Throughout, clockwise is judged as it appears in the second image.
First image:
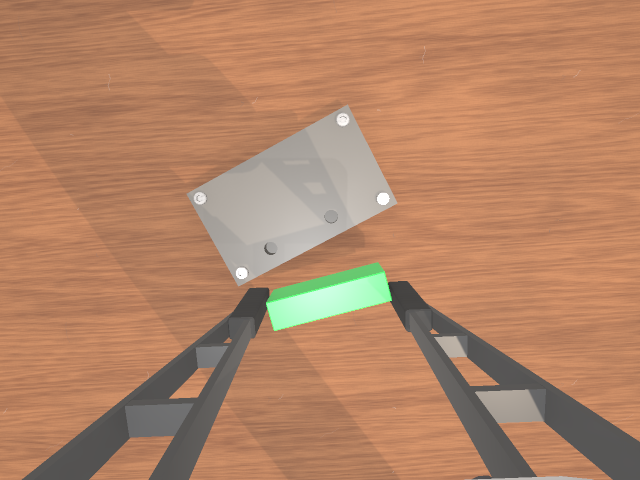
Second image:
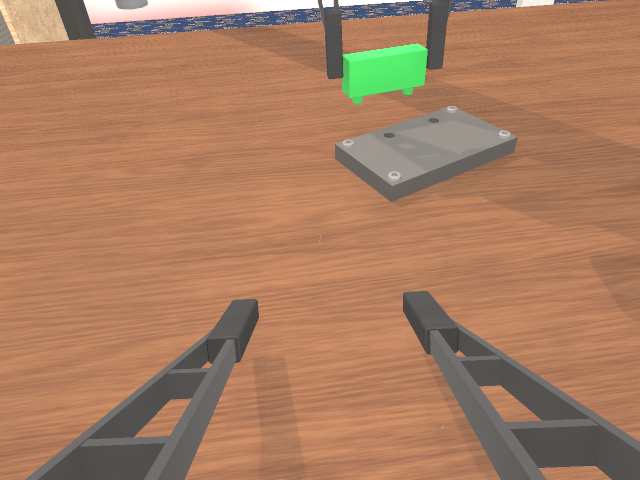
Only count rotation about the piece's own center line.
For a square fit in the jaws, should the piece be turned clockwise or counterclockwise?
clockwise
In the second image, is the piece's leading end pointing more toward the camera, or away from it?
away
